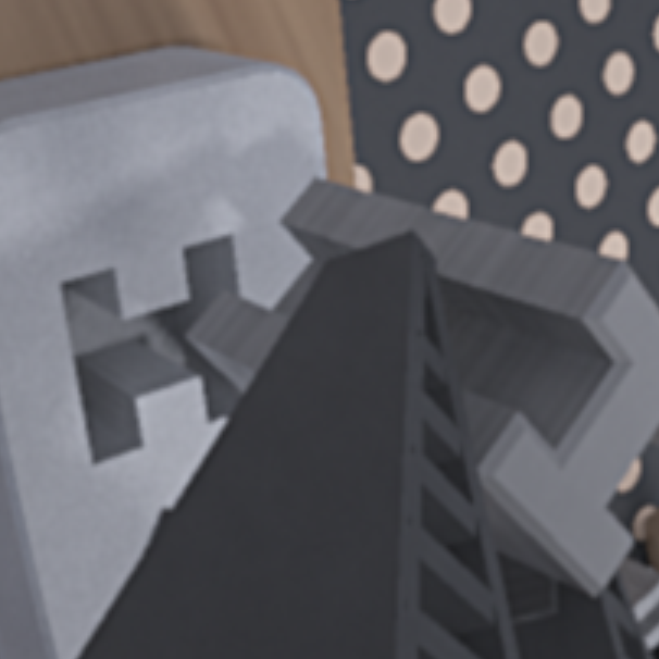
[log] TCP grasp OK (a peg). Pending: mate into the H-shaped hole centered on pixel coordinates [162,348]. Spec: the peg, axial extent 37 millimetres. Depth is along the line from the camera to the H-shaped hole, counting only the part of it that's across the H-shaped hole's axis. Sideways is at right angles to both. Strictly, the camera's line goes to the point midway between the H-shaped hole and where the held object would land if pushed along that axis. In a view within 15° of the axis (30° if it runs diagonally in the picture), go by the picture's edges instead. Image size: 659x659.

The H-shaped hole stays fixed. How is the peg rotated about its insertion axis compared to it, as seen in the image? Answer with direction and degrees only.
counterclockwise 35 degrees
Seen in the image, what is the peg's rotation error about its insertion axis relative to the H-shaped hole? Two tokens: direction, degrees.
anticlockwise 35
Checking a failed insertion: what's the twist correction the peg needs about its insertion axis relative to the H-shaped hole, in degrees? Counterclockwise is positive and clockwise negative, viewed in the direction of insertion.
-35°
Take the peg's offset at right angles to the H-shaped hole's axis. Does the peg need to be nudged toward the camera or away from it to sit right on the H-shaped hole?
Toward it
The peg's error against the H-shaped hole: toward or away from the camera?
Away
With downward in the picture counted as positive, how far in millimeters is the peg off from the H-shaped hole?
-8.5 mm
